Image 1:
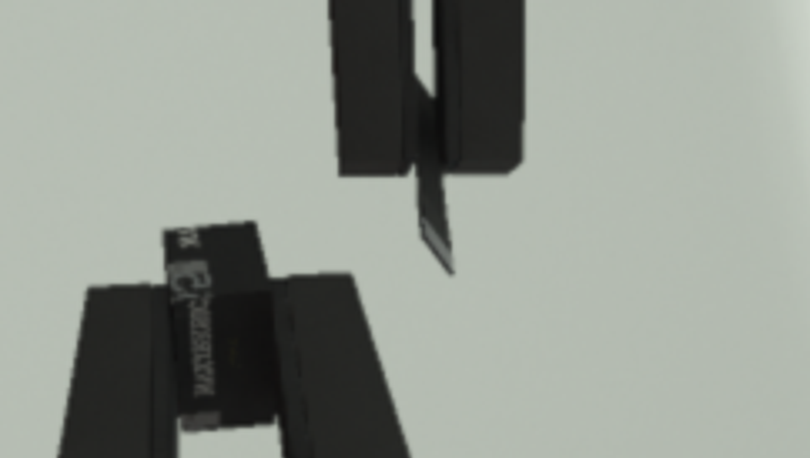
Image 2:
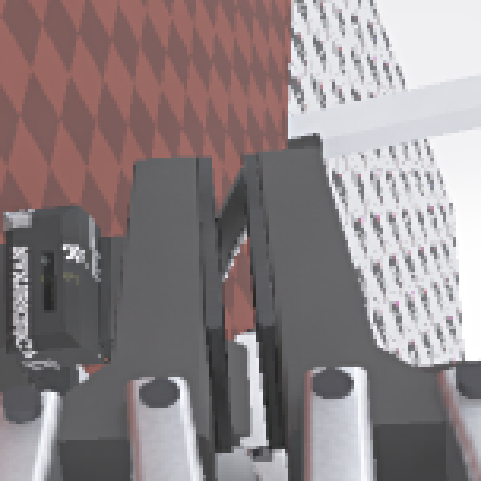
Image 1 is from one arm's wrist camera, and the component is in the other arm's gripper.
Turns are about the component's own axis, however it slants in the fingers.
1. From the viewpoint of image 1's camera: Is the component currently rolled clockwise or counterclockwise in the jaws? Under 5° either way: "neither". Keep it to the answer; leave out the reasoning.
counterclockwise
